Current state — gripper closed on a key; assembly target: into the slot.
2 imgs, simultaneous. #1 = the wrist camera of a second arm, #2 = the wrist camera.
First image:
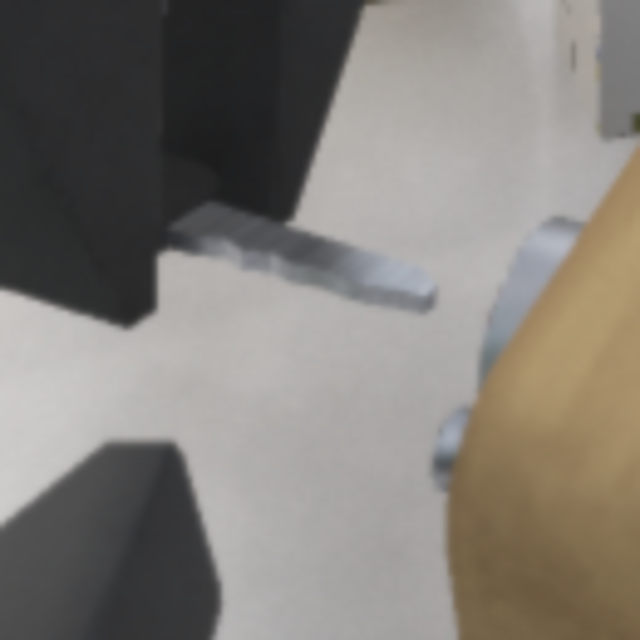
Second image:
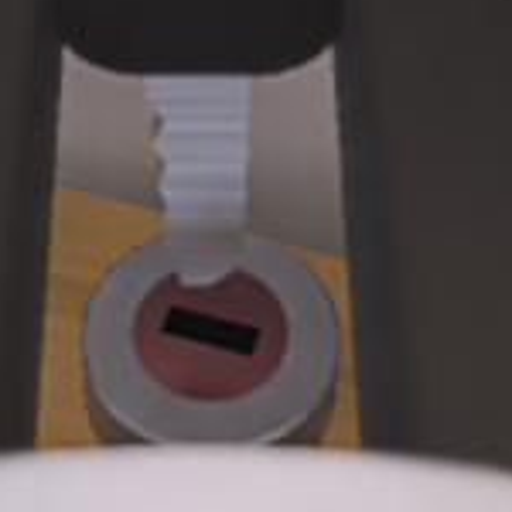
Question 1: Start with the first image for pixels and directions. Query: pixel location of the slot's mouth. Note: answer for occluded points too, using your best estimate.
x=527, y=329
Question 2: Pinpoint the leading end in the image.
x=430, y=300
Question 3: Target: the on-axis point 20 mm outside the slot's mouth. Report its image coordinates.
x=337, y=272
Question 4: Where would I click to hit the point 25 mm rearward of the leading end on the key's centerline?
x=199, y=228
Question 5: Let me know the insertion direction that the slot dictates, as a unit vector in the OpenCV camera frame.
[0.93, 0.29, -0.22]
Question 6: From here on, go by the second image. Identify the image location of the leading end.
x=195, y=274
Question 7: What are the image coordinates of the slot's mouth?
x=210, y=331
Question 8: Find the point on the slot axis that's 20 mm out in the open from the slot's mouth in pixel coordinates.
x=211, y=187
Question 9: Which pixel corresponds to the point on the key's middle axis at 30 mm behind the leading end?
x=197, y=24
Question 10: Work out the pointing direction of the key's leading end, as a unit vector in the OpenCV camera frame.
[0.00, 0.72, 0.70]
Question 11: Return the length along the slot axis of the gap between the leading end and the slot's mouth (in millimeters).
9.4 mm
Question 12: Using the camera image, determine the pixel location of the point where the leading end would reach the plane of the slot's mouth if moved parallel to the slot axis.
x=195, y=338
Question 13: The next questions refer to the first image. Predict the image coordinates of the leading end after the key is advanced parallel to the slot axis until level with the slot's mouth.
x=522, y=328
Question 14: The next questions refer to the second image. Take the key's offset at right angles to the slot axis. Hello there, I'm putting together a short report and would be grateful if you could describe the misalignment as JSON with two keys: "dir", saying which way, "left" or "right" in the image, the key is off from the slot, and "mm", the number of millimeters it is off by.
{"dir": "left", "mm": 1.2}
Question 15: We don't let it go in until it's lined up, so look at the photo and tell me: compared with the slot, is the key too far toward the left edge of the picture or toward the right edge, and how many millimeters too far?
Toward the left edge, 1.2 mm
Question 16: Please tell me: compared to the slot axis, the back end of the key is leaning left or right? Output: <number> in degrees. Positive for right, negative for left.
0.3
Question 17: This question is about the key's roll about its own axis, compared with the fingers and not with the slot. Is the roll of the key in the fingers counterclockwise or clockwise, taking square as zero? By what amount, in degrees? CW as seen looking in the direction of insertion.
0.0°
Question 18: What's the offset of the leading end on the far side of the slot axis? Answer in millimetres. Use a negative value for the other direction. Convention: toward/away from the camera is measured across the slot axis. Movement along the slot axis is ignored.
-0.7
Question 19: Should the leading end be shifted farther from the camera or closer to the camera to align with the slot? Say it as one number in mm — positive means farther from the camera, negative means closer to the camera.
0.7
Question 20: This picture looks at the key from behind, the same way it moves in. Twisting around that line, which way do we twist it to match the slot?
Clockwise.
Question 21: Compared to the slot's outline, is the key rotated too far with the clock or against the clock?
against
